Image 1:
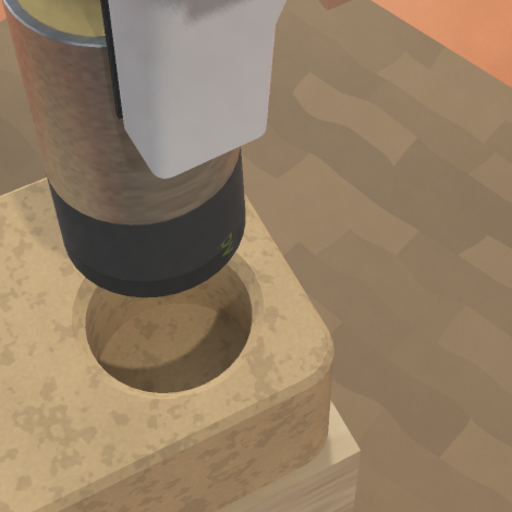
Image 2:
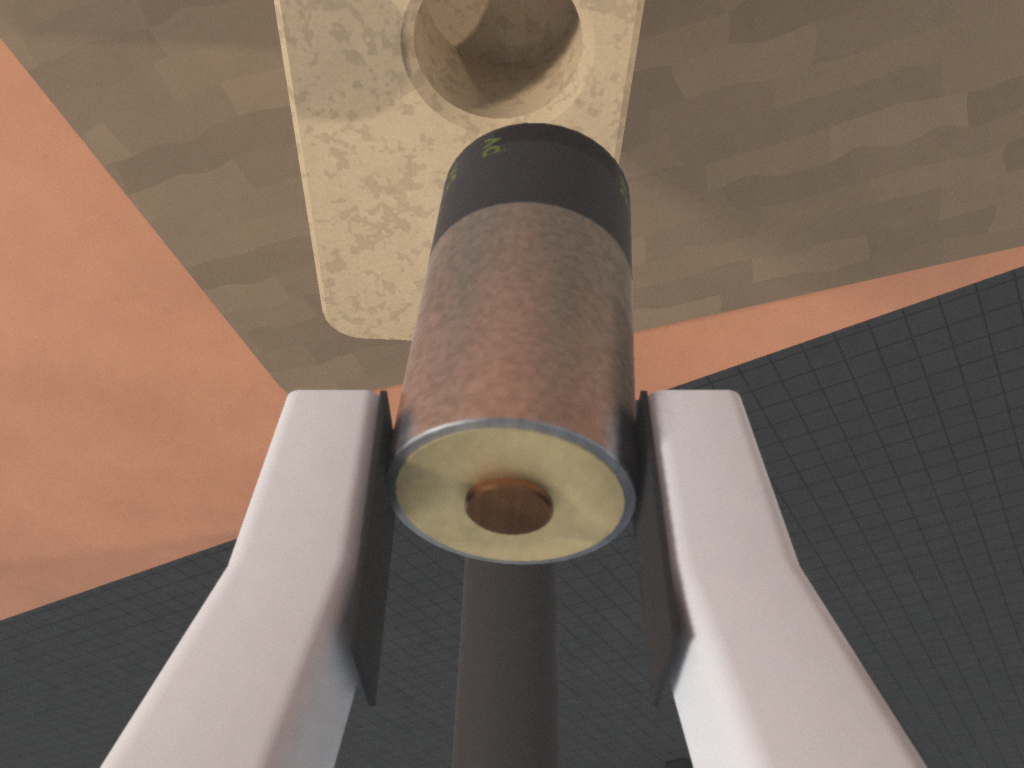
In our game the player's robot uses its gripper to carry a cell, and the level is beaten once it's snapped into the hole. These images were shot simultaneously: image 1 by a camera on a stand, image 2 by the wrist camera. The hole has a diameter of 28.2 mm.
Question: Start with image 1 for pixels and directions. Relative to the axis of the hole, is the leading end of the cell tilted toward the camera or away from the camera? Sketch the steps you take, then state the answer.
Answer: Leading end at (154, 222)
10 mm back along its center line: (147, 178)
If it were straight, that would be at (149, 181)
The difference has a component of 3.0 px away from the camera
At about 5.93 px/mm, that's 3.0 / 5.93 = 0.5 mm
Its rear end leans asin(0.5 / 10) = 3° that way, so its leading end points toward the camera
So: toward
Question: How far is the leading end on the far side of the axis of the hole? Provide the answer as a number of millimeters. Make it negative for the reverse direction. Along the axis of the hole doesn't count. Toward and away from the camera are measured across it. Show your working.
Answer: Image 1: leading end at (154, 222), hole at (168, 311)
Image 2: leading end at (536, 203), hole at (497, 49)
Let g be the gap along the axis, d the offset away from image 1's camera, and s the offset to the right in image 1
s ≈ -0.4 mm
In image 1 it looks 12.7 mm out along the axis: 0.5 g + 0.87 d = 12.7
In image 2 it looks 19.6 mm out along the axis: 0.46 g - 0.26 d - 0.85 s = 19.6
Solving: g = 37.8 mm, d = -7.1 mm
So: -7.1
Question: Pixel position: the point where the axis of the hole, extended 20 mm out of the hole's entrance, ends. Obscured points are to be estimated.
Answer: (160, 247)
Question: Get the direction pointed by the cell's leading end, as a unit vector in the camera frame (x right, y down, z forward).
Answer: [-0.02, 0.67, 0.75]
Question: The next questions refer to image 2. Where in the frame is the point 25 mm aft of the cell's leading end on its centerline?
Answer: (525, 329)
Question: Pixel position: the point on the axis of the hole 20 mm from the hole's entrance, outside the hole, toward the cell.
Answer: (493, 115)
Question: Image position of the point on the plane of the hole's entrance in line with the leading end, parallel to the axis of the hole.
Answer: (536, 66)
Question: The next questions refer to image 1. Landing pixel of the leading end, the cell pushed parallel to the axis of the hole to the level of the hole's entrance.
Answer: (170, 348)
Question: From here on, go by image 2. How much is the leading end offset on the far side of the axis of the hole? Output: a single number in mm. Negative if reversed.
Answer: 2.7
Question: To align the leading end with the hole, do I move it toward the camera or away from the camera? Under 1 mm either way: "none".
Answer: toward
